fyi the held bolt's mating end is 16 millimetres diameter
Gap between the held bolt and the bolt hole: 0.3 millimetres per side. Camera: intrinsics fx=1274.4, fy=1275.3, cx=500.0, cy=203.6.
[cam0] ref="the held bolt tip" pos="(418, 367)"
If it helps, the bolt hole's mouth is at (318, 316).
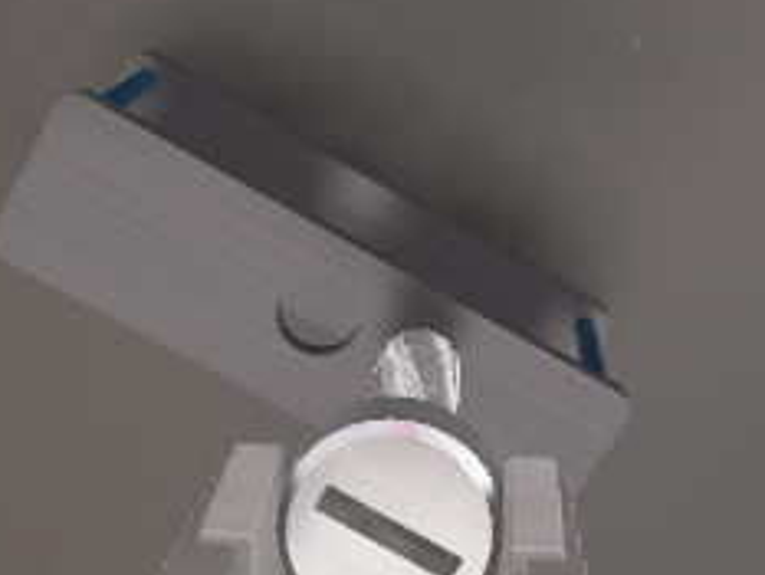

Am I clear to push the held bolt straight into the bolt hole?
Not yet. Tilt the held bolt's back end 7 degrees away from the camera, pivoting on its leading end. Move the held bolt 21.6 mm left and 2.9 mm toward the camera. Then slide it straight in.
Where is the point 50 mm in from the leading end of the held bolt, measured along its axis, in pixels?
(403, 454)
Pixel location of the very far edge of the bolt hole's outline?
(309, 354)
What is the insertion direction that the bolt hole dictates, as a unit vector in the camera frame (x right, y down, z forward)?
[-0.01, -0.27, 0.96]
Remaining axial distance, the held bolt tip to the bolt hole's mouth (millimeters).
6.3 mm
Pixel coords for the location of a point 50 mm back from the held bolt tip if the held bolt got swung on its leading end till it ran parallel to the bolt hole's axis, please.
(401, 492)
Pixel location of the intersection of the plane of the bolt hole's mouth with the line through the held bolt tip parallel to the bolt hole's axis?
(420, 354)
